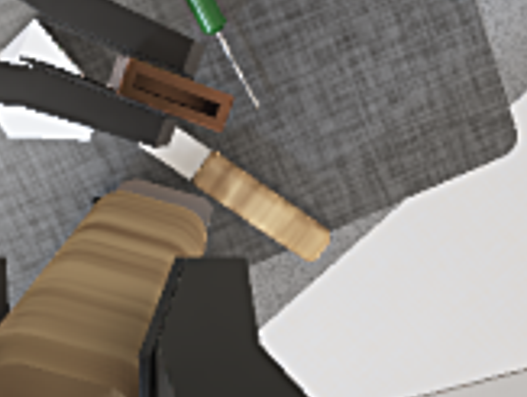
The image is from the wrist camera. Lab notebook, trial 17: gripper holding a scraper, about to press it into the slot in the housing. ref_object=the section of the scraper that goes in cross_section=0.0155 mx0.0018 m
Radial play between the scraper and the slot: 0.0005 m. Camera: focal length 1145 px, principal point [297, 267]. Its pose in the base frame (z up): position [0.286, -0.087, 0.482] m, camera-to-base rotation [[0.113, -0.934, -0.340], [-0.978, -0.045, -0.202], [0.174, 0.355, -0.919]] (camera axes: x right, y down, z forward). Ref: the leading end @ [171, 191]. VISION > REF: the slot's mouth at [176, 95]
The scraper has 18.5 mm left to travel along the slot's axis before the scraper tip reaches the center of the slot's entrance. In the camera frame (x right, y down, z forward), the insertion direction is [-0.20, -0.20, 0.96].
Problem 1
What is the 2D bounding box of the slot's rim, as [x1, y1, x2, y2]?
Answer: [131, 72, 220, 118]

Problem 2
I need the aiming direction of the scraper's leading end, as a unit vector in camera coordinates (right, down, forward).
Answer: [-0.01, -0.26, 0.97]

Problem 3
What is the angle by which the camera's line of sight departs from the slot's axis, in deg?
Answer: 7

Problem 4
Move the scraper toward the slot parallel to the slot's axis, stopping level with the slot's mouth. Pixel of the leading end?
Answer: [161, 177]

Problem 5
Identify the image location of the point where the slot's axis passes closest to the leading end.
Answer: [187, 101]

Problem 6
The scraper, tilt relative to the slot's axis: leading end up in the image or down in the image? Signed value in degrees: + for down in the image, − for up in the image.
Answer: -3

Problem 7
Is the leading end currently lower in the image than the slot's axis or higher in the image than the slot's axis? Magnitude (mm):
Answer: 15.4 mm lower

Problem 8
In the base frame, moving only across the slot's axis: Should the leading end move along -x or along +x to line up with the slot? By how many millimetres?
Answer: 15.4 mm +x

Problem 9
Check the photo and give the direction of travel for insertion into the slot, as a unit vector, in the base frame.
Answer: [-0.16, 0.01, -0.99]

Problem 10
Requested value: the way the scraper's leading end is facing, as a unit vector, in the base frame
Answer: [-0.09, -0.18, -0.98]

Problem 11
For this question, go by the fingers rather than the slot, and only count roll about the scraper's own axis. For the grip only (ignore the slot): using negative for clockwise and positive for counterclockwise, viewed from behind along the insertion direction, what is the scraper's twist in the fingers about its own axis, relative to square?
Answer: -16°

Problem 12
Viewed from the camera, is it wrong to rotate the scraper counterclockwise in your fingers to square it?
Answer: No

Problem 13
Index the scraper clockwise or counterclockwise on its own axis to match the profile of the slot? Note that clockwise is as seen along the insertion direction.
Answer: Clockwise
